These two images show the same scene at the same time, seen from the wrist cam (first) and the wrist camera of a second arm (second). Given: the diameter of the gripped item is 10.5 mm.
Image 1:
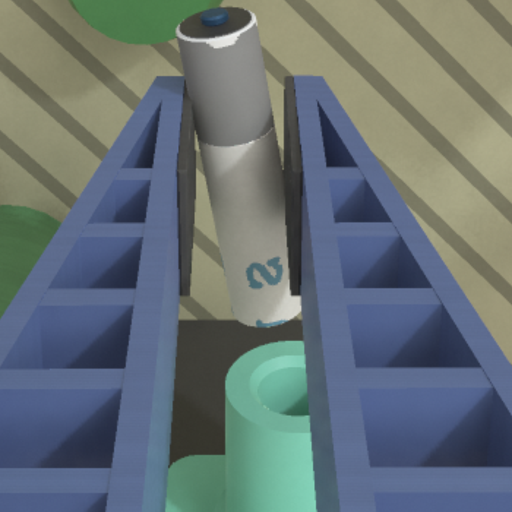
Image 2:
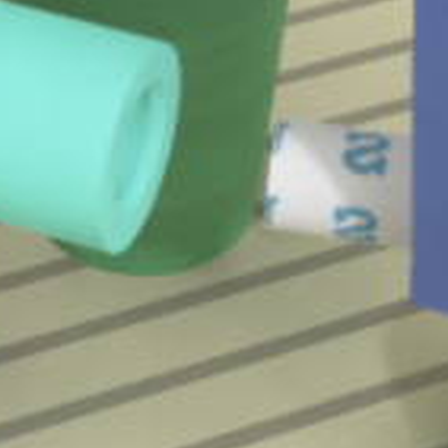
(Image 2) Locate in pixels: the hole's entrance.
(141, 148)
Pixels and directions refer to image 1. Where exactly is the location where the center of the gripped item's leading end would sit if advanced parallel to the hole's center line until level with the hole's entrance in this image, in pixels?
(268, 374)
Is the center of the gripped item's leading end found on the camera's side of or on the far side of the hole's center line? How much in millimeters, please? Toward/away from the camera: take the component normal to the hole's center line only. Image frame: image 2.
4.4 mm to the far side
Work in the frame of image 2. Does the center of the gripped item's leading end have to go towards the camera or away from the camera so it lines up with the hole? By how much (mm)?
4.4 mm towards
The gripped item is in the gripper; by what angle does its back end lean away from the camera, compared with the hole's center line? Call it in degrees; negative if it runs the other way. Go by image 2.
7
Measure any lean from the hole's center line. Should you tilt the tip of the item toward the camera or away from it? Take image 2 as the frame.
away
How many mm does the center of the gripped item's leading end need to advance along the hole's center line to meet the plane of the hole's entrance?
11.6 mm
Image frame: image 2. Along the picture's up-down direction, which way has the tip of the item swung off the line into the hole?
Downward
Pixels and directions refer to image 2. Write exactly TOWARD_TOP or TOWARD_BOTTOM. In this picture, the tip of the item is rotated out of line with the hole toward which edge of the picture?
TOWARD_BOTTOM
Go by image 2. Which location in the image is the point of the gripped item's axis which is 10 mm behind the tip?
(377, 187)
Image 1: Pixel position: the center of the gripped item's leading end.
(268, 306)
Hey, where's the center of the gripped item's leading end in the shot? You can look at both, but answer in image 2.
(271, 172)
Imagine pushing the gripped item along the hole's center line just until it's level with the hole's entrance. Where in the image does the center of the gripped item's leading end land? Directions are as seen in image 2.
(156, 141)
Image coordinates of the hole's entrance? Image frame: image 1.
(296, 384)
